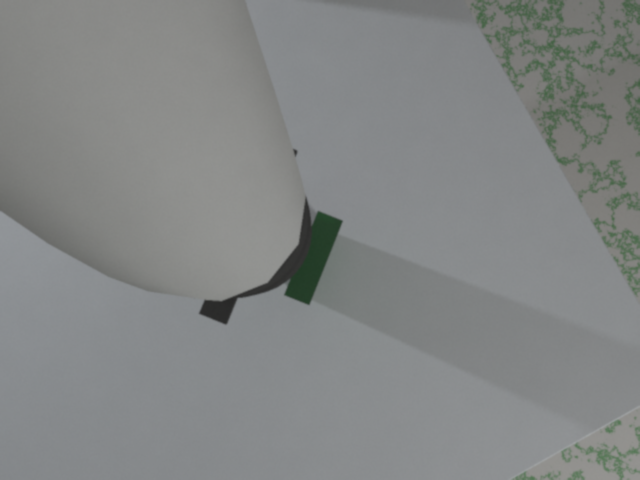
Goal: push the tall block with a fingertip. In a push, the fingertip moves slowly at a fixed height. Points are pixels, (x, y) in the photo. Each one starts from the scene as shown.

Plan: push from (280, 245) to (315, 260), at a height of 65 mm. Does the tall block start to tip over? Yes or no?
Yes

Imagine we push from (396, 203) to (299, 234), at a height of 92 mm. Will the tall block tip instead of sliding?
Yes
